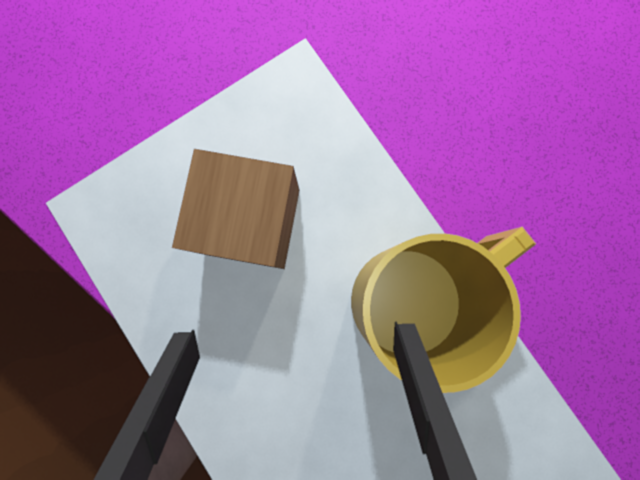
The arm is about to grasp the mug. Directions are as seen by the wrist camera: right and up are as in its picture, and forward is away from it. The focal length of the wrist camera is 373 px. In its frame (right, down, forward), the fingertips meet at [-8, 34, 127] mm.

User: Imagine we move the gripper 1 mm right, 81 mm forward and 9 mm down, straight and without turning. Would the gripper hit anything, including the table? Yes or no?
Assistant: Yes

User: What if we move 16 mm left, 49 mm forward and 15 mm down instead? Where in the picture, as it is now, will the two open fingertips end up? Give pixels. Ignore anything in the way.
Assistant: [198, 347] and [340, 342]

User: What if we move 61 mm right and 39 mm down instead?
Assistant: [374, 456] and [571, 449]

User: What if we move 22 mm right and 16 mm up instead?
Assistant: [261, 297] and [457, 289]

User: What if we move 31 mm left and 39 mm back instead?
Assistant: [11, 388] and [293, 378]

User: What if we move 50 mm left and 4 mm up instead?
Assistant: [50, 332] and [246, 325]

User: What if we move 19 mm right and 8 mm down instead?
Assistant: [253, 366] and [449, 359]

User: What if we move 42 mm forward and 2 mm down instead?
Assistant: [228, 322] and [375, 317]

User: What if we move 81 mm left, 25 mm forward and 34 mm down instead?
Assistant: [19, 409] and [182, 403]
